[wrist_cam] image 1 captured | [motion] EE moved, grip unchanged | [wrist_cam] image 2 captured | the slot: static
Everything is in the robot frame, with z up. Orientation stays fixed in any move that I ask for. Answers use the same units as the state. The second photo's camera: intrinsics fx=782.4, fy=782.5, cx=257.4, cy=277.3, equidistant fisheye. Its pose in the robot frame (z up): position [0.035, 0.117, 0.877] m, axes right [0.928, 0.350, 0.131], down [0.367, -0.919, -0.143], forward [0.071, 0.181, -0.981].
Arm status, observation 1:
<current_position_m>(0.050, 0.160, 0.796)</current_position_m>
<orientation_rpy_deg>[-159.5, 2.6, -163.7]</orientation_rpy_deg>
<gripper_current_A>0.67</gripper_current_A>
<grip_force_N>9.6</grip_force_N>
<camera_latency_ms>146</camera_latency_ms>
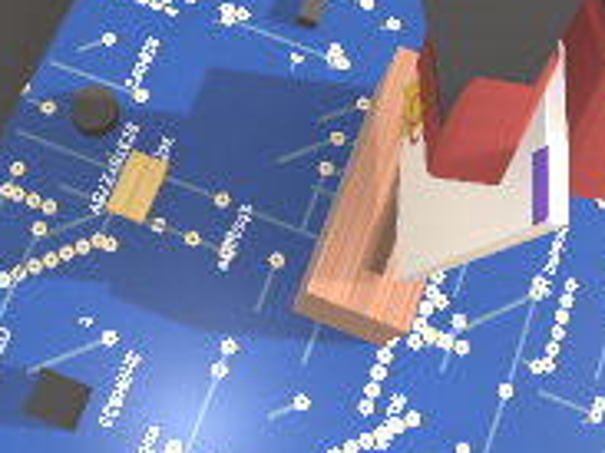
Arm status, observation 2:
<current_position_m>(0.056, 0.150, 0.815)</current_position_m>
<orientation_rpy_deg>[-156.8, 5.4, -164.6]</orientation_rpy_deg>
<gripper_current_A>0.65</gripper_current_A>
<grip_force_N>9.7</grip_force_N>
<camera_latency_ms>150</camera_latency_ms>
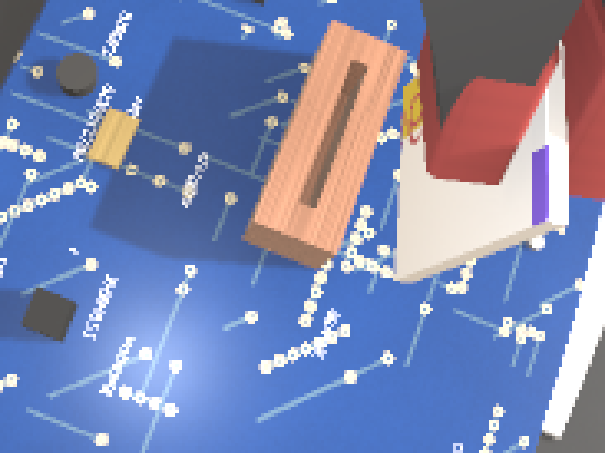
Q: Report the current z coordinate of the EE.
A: 0.815 m
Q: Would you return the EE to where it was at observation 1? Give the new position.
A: (0.050, 0.160, 0.796)
